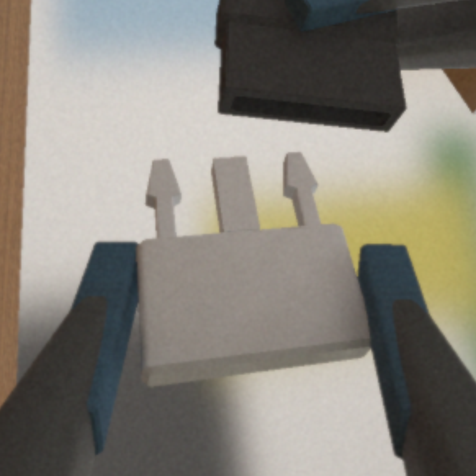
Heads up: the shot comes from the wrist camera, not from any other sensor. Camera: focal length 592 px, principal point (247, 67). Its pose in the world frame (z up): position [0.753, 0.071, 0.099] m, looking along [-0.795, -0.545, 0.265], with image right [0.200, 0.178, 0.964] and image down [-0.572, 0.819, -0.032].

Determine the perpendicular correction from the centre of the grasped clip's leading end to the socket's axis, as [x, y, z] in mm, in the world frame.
[1.3, 3.5, 17.7]

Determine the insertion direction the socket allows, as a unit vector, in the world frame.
[0.00, -0.98, 0.19]

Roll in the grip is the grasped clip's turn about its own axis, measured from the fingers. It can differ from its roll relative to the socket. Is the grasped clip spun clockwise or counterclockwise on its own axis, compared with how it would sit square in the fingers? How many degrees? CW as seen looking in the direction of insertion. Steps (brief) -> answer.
Across its leading end, its midline runs from (152, 166) to (300, 158)
Square in the fingers, that would run from (152, 172) to (301, 151)
So it's rolled about 8° clockwise
=> 8 degrees clockwise

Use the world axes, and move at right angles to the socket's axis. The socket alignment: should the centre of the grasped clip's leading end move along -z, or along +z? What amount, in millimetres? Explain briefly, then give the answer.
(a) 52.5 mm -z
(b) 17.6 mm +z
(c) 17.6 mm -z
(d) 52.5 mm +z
Move right ≈ 17.8 mm, along [0.24, 0.19, 0.95]
Move farther from the camera ≈ 3.1 mm, along [-0.97, 0.05, 0.23]
z: 17.8 × 0.95 + 3.1 × 0.23 = 17.6 mm
=> b

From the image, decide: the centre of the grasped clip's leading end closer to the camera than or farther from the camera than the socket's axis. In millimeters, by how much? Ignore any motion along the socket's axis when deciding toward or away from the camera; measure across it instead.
3.1 mm closer

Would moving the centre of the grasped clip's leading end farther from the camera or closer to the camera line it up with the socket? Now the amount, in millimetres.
3.1 mm farther

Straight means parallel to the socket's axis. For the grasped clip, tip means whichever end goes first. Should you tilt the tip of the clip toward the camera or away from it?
toward

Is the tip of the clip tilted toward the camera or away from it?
away

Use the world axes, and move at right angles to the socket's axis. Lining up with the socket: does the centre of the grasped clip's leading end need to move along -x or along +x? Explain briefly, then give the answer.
Move right ≈ 17.8 mm, along [0.24, 0.19, 0.95]
Move farther from the camera ≈ 3.1 mm, along [-0.97, 0.05, 0.23]
x: 17.8 × 0.24 + 3.1 × -0.97 = 1.3 mm
=> +x

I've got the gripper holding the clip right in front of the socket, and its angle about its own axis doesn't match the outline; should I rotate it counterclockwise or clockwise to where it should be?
Rotate it 2° clockwise.

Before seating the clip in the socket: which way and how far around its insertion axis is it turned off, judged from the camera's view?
counterclockwise 2°

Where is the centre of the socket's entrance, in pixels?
(311, 111)

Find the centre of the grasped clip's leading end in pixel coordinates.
(228, 162)

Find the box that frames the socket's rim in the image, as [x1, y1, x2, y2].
[230, 95, 392, 126]

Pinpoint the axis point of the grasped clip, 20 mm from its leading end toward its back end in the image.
(243, 253)

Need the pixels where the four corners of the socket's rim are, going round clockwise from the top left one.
(234, 95), (392, 113), (382, 126), (230, 110)

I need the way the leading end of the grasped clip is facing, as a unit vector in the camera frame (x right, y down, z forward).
[-0.16, -0.72, 0.67]

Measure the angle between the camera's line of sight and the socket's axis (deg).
58

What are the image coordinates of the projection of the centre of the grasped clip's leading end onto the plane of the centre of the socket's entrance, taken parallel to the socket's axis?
(230, 105)

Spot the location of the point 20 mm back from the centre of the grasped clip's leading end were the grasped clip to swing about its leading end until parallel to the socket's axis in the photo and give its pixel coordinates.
(224, 260)
